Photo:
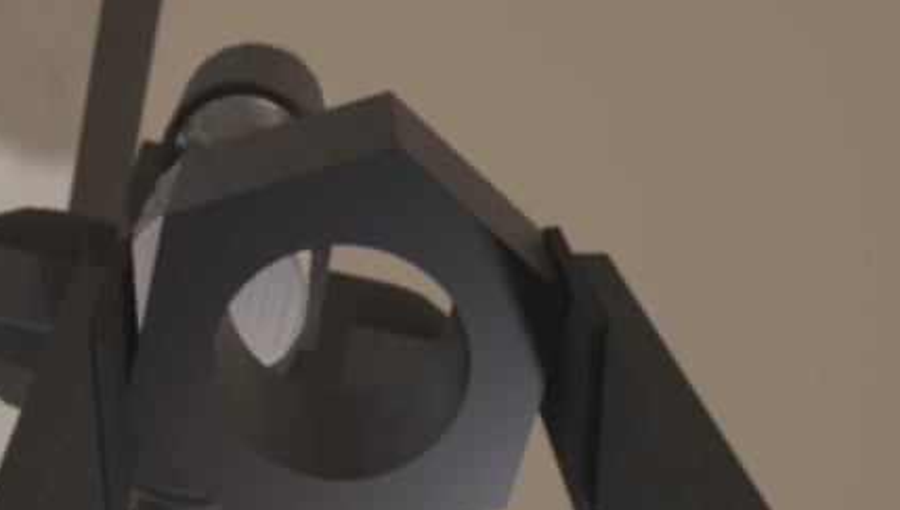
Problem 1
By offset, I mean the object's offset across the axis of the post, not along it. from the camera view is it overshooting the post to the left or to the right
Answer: to the right
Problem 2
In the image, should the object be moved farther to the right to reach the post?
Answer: No
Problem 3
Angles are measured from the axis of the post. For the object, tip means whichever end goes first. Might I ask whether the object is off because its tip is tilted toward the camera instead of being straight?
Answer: Yes
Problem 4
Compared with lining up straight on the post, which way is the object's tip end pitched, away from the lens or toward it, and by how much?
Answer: Toward the lens, 3°
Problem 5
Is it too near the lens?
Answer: Yes
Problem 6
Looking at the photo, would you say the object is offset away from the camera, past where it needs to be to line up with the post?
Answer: No
